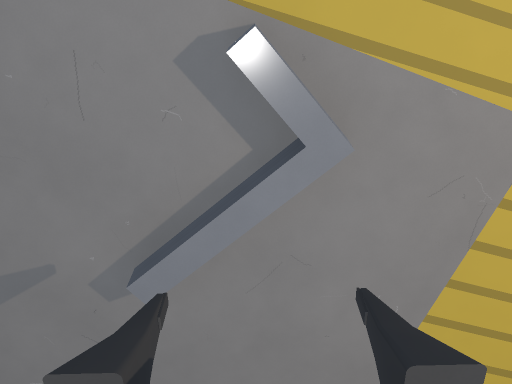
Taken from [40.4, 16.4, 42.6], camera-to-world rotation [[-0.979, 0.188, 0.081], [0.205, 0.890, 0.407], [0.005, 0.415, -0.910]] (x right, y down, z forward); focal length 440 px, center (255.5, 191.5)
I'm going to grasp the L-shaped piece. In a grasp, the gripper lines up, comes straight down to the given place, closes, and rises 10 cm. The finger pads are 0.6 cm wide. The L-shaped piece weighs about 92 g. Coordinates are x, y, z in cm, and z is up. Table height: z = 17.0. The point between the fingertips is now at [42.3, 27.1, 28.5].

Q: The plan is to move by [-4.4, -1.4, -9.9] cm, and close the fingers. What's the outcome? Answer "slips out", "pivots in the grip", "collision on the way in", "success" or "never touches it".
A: success
